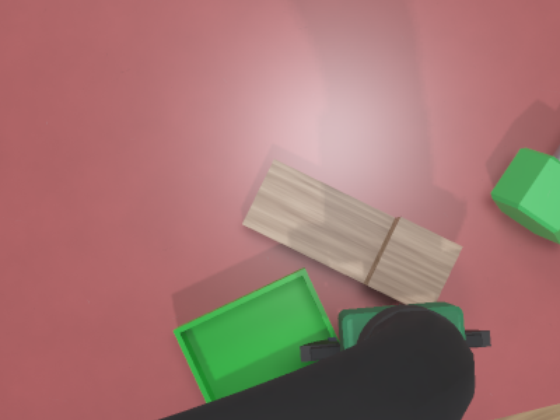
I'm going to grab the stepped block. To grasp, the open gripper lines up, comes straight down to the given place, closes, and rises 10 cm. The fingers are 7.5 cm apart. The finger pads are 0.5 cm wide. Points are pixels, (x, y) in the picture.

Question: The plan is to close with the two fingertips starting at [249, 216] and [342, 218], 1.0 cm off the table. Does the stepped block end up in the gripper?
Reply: No
